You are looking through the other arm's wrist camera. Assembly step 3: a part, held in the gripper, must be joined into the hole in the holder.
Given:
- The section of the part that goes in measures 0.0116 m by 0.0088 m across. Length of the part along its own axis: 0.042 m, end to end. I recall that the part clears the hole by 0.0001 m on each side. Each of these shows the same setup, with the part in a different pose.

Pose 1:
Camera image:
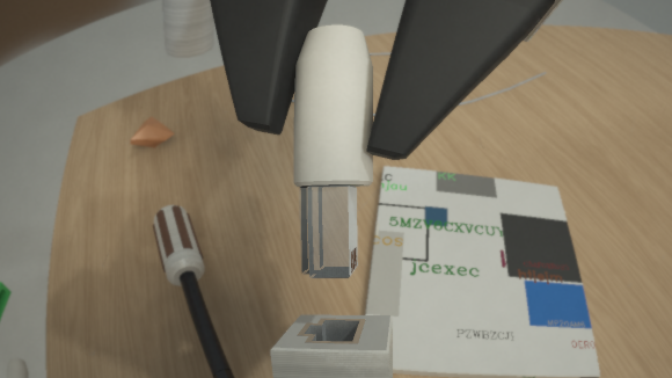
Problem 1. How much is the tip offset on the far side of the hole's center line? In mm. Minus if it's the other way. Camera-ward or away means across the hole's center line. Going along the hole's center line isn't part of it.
0.0
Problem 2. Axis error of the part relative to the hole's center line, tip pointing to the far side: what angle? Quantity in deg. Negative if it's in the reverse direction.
0

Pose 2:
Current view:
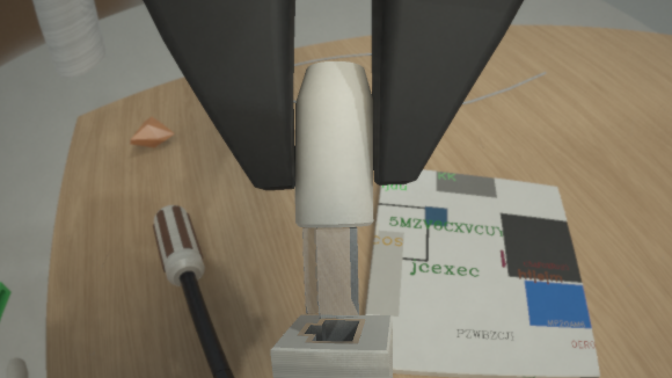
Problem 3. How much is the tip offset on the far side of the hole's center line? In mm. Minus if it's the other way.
-0.1
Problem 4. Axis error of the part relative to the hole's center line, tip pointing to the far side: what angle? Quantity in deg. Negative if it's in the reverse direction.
0

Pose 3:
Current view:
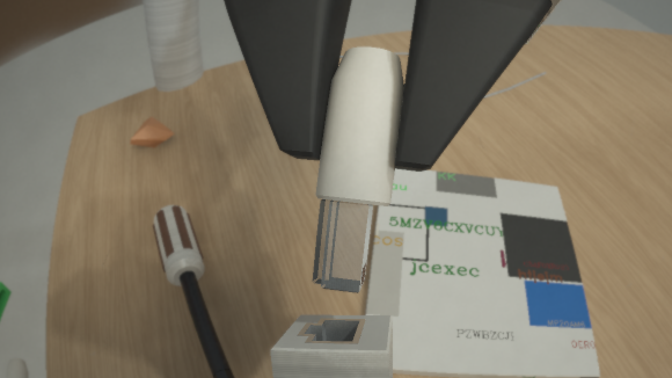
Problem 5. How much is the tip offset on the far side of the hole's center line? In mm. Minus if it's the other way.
+2.5
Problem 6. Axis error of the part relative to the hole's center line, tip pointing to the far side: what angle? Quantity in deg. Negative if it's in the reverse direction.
0

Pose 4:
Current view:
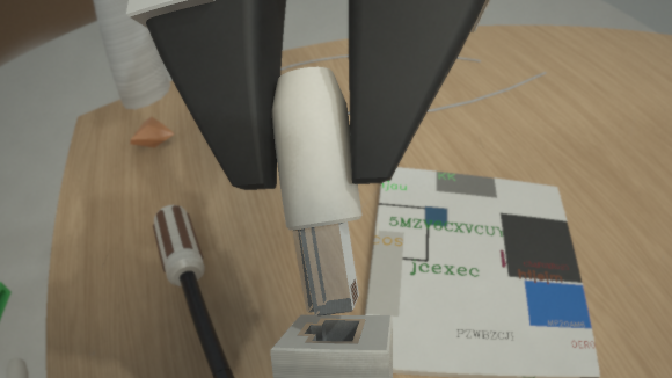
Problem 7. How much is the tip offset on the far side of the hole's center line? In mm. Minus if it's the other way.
+1.7
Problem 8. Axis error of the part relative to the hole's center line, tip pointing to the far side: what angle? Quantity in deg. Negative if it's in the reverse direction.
-2
